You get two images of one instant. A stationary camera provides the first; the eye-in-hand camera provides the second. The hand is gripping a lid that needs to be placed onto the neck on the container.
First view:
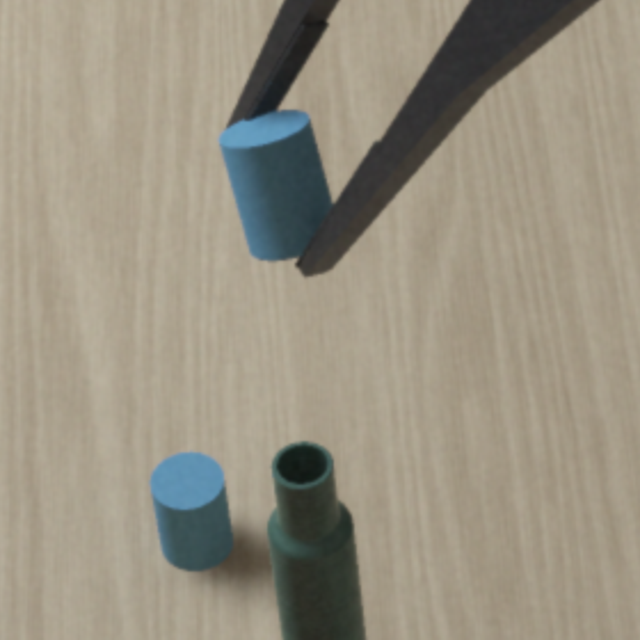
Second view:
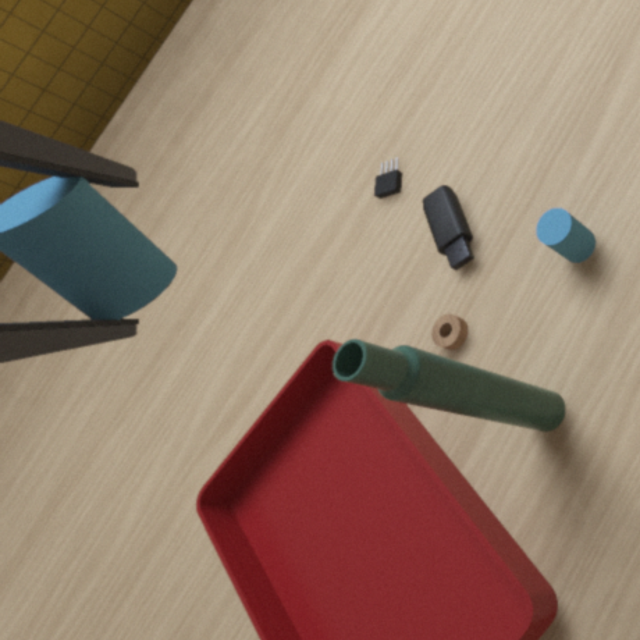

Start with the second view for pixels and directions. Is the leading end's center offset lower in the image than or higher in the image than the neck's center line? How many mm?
Higher, 2.5 mm

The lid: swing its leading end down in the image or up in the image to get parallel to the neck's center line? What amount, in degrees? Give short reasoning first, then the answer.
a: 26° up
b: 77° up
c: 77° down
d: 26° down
Leading end at [135, 291]
20 mm back along its center line: [47, 216]
If it were straight, that would be at [13, 257]
The difference has a component of 49.7 px up in the image
At about 5.72 px/mm, that's 49.7 / 5.72 = 8.7 mm
Its back end leans asin(8.7 / 20) = 26° that way, so its leading end points down in the image
Final answer: a

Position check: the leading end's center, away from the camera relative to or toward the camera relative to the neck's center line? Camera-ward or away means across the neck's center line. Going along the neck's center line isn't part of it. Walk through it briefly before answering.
The second view: leading end at [135, 291], neck at [349, 359]
The first view: leading end at [295, 241], neck at [302, 464]
Let g be the gap along the axis, d the offset away from the second view's camera, and s the offset downward in the second view
s ≈ -2.5 mm
In the second view it looks 42.1 mm out along the axis: 0.76 g + 0.66 d + 0.01 s = 42.1
In the first view it looks 3.9 mm across the axis (right is positive): -0.97 d + 0.24 s = 3.9
Solving: g = 59.5 mm, d = -4.6 mm
Final answer: Toward
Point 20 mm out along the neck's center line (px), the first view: [294, 398]
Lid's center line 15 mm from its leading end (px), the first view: [275, 169]
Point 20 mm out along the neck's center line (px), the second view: [287, 343]
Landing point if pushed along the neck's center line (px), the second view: [363, 354]
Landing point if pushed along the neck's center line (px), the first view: [319, 448]

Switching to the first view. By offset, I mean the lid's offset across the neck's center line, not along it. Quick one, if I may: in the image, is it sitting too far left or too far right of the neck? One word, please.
right
